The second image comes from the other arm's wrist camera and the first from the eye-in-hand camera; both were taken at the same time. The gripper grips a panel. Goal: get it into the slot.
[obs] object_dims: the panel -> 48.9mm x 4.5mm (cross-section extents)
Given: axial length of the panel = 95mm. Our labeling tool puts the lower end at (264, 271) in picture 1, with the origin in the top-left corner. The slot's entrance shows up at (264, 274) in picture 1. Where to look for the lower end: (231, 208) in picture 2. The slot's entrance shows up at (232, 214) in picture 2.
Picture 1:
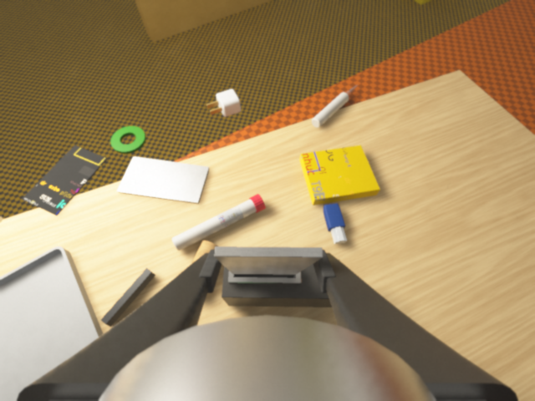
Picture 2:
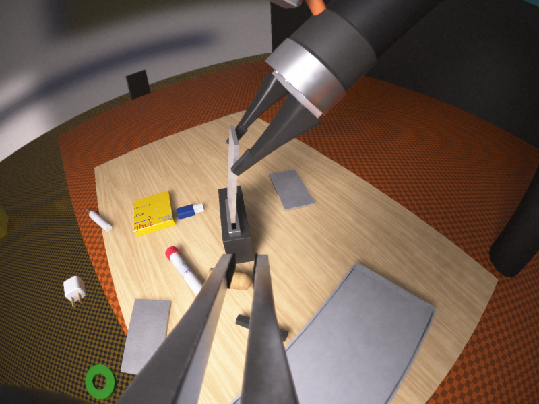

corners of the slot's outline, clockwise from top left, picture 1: (233, 270), (295, 271), (296, 278), (233, 277)
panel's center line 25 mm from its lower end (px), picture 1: (265, 267)
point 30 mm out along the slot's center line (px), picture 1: (264, 263)
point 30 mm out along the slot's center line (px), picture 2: (228, 195)
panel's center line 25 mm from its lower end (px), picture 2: (231, 191)
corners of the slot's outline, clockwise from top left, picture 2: (228, 201), (232, 200), (236, 228), (231, 229)
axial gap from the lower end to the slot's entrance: 9 mm
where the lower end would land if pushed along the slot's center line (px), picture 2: (232, 214)
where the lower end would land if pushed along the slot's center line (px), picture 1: (264, 273)

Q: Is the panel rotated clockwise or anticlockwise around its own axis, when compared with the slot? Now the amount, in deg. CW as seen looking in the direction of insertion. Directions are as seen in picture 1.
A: 0.8 degrees anticlockwise

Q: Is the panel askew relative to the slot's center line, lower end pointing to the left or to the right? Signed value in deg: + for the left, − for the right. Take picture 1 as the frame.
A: 1.7

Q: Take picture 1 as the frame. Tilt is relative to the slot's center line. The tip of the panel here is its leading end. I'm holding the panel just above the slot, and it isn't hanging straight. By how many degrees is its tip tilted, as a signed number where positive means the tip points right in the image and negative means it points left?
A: -1.7°

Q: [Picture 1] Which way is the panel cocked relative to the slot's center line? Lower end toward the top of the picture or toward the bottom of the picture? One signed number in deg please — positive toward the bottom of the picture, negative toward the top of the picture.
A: -9.2

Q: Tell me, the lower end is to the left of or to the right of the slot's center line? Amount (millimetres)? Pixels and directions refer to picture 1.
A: 0 mm
